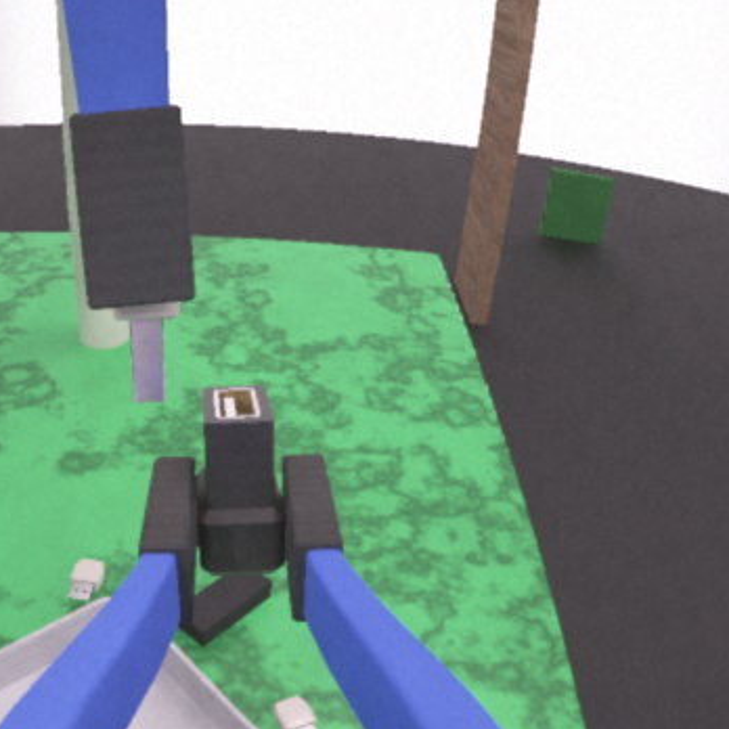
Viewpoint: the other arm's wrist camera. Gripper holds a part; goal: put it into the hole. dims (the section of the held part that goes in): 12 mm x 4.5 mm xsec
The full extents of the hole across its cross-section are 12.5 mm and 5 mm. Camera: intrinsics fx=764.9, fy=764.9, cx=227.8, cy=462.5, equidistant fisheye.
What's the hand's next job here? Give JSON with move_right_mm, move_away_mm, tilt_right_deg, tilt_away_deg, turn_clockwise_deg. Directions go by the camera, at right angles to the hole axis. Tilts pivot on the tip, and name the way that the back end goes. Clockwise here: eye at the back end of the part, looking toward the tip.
{"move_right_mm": 12.4, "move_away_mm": -0.2, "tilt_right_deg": -1, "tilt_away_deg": 0, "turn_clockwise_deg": 3}
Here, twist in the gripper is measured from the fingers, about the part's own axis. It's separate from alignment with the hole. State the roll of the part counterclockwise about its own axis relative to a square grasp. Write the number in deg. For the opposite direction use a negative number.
0.0
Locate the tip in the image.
(150, 390)
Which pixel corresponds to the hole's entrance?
(236, 402)
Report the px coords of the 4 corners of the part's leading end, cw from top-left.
(135, 379), (165, 378), (165, 402), (133, 403)
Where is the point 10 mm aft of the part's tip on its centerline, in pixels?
(147, 323)
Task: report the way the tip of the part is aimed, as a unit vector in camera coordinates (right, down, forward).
[0.00, 0.93, 0.38]
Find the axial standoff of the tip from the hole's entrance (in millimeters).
2
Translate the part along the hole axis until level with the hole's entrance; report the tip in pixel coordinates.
(151, 406)
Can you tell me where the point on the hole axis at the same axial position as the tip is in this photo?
(235, 386)
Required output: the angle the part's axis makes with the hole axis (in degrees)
1.5
